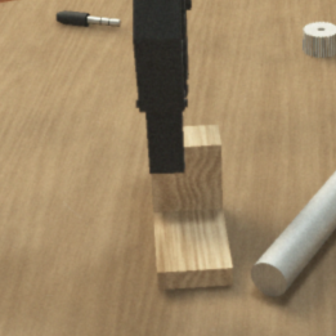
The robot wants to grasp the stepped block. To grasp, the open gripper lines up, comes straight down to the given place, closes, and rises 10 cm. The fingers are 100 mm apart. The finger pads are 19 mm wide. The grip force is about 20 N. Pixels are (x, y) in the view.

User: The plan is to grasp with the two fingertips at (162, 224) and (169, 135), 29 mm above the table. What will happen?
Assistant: It's held firmly, and lifts cleanly.
